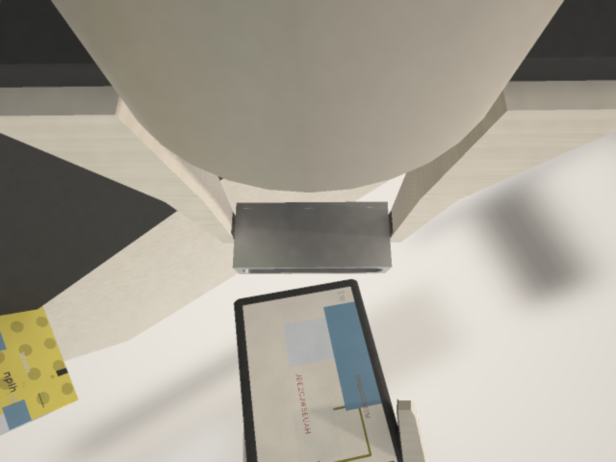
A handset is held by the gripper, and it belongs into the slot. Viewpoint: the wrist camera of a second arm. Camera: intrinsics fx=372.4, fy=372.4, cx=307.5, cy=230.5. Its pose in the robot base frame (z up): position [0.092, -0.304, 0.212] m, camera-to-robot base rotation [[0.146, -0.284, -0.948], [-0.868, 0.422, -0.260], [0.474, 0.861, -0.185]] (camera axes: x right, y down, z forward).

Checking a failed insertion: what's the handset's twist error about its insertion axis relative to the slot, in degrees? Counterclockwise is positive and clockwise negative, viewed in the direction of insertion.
-1.6°

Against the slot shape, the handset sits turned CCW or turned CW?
CW

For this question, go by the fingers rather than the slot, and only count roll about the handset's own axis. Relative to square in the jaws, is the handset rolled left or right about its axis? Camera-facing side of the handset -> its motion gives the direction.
Right

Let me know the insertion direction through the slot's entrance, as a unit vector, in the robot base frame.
[0.00, -0.48, -0.88]

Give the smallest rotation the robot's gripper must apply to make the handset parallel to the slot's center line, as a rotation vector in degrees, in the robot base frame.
[-8, -15, 8]

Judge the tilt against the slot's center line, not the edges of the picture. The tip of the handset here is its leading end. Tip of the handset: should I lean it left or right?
Right.

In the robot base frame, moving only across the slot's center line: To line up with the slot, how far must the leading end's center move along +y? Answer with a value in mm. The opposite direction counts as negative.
-5

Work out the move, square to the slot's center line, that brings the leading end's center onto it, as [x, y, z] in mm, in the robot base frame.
[23.3, -4.6, 2.5]

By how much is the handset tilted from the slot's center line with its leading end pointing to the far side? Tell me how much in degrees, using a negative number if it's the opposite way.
16.0

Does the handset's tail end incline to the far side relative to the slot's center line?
No

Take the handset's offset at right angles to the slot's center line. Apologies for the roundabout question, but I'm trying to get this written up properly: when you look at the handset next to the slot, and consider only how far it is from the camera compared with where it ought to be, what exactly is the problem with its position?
It's too far from the camera

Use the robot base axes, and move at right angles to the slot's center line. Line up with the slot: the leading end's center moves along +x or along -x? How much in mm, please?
23 mm +x
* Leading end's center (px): (296, 291)
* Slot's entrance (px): (312, 270)
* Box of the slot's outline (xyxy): [241, 268, 381, 273]
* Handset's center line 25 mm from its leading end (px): (304, 336)
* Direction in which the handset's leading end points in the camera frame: [-0.18, -0.83, 0.53]
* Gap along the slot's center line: 7 mm
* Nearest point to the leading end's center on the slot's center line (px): (312, 285)
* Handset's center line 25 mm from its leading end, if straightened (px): (295, 339)
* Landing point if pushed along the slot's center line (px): (296, 278)
